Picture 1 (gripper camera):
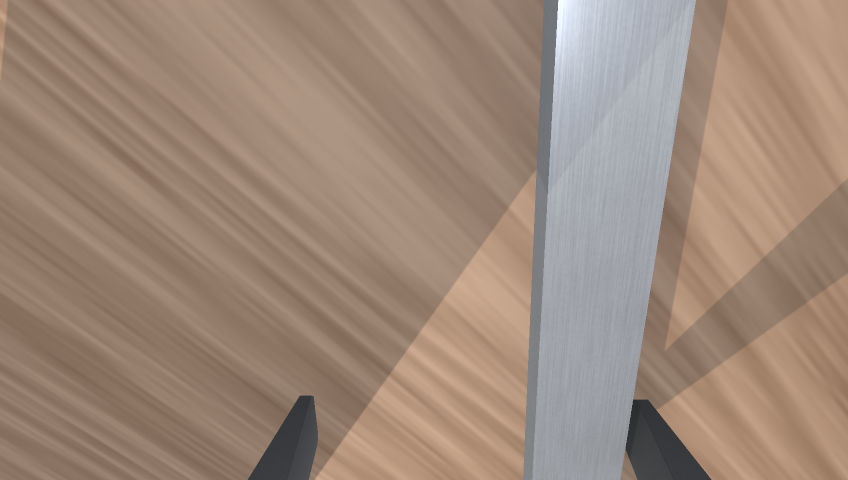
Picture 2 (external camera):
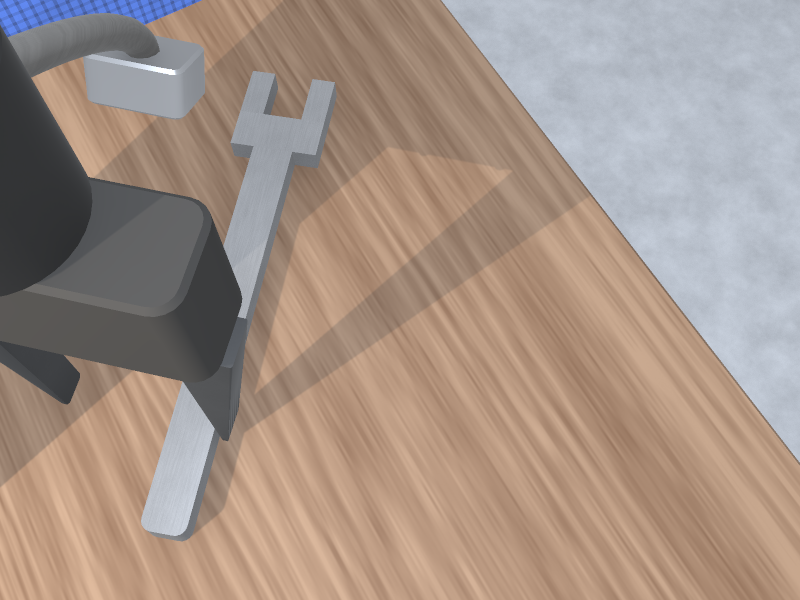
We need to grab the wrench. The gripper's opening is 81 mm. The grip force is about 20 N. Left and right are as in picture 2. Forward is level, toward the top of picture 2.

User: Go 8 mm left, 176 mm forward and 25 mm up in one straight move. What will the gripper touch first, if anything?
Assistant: The wrench
